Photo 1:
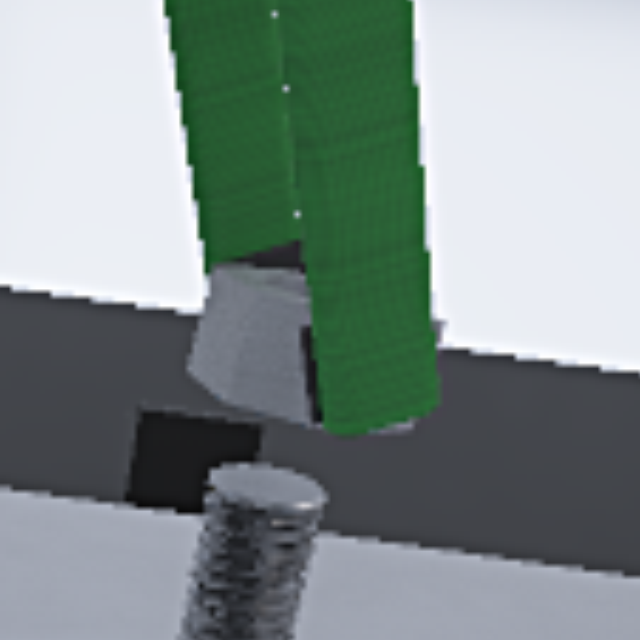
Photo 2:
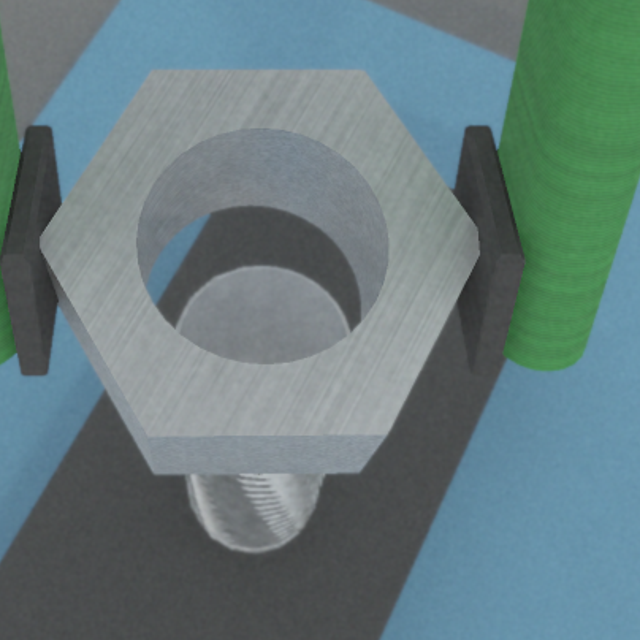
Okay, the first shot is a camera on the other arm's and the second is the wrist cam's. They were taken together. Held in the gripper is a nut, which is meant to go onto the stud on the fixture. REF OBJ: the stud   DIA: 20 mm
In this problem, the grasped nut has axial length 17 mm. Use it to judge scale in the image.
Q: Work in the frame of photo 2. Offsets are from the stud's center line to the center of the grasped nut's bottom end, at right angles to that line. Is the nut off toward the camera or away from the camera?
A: toward the camera

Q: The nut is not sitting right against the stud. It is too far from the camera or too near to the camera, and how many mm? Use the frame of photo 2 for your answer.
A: Too near to the camera, by 2 mm.

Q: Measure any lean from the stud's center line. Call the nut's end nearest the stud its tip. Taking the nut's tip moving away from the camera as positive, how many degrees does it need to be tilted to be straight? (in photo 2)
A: -4.7°

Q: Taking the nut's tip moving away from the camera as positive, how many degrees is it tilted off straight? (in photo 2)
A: 4.7°

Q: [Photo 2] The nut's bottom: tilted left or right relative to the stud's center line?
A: left

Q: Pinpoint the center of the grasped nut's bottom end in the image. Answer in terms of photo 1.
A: (297, 401)

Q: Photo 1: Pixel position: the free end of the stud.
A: (268, 483)

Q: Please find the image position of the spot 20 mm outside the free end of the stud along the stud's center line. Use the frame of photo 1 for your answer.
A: (293, 363)

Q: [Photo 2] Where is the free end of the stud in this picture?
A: (263, 345)

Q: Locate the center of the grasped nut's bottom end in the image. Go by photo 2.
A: (253, 305)

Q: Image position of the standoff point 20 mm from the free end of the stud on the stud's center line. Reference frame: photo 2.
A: (268, 267)

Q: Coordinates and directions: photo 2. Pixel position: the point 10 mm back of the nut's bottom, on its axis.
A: (258, 270)

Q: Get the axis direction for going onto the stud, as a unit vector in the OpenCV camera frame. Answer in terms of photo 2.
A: [0.00, 0.44, 0.90]

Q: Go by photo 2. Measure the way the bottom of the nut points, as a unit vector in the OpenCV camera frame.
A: [-0.03, 0.37, 0.93]

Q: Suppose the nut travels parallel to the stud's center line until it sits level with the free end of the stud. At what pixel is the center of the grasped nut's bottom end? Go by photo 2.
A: (250, 358)

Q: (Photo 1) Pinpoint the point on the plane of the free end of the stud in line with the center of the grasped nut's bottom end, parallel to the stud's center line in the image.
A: (279, 486)
